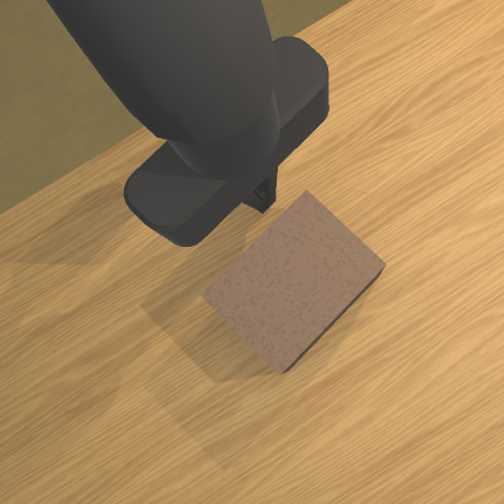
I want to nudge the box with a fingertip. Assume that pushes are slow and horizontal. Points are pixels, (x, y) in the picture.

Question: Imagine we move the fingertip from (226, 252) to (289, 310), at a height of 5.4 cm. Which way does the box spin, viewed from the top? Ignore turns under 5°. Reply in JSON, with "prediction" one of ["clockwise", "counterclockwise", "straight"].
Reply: {"prediction": "counterclockwise"}
